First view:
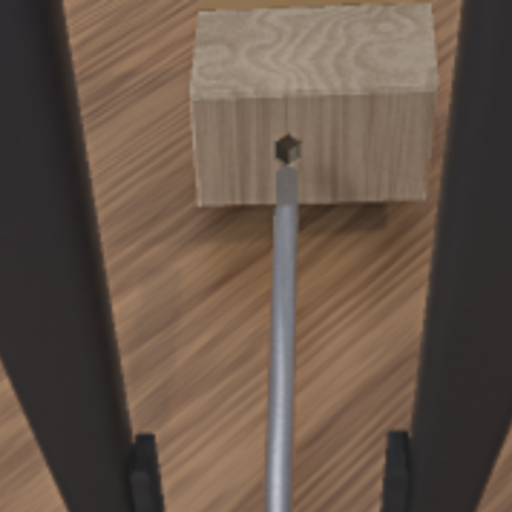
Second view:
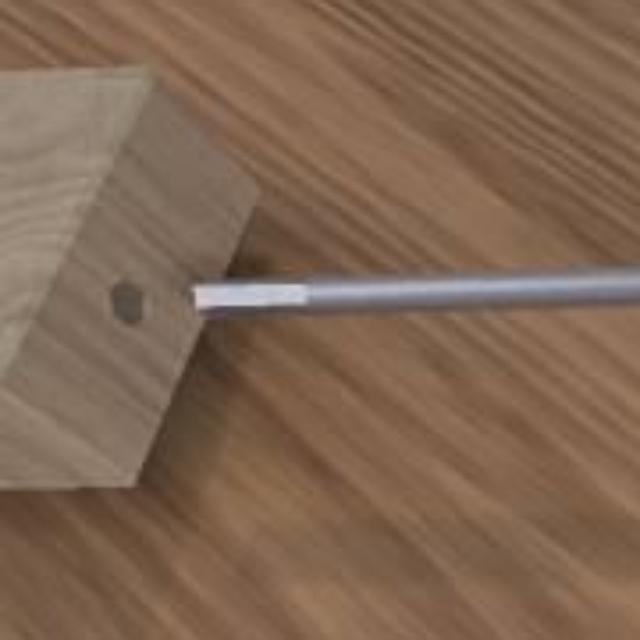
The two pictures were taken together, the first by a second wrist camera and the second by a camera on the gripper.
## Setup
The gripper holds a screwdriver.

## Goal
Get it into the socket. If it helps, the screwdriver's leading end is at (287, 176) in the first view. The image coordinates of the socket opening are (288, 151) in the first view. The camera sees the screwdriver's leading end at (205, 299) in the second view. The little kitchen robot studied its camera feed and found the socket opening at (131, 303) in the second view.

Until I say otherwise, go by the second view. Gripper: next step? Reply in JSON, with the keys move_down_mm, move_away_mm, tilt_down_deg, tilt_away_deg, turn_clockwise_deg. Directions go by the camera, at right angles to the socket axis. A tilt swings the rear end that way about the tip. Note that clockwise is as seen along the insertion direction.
{"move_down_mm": 0.1, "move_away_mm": 0.2, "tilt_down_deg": 0, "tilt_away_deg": 0, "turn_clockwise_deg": 0}
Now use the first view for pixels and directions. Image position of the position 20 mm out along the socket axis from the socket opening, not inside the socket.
(285, 234)
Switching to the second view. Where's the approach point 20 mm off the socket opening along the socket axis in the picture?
(355, 297)
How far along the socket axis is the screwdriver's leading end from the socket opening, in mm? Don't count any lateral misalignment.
7 mm
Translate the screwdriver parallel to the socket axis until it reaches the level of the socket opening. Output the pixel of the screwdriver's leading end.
(129, 301)
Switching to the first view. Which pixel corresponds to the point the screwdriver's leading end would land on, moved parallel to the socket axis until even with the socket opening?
(288, 149)
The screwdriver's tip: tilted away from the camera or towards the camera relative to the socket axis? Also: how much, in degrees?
0 degrees
